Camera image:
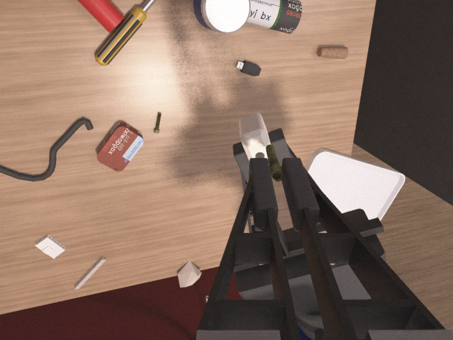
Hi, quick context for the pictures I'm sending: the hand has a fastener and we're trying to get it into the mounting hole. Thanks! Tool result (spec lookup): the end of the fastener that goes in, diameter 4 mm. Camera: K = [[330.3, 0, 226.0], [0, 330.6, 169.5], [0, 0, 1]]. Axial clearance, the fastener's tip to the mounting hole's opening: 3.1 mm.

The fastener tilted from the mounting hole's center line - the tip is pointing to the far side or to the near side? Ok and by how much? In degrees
0°

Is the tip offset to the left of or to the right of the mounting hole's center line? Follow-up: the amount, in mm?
Right, 5 mm

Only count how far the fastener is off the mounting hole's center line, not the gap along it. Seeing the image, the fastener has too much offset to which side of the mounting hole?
The right

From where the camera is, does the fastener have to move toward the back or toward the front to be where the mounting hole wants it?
back

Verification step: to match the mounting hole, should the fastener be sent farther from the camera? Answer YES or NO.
YES

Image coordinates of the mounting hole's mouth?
(259, 156)

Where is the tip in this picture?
(269, 147)

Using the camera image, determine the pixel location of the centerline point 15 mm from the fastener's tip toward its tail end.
(274, 165)

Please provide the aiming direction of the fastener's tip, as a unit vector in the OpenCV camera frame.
[0.00, -0.53, 0.85]

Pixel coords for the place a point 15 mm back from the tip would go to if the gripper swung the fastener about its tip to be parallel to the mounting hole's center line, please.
(274, 165)

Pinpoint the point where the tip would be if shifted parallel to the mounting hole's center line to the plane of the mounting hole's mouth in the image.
(269, 144)
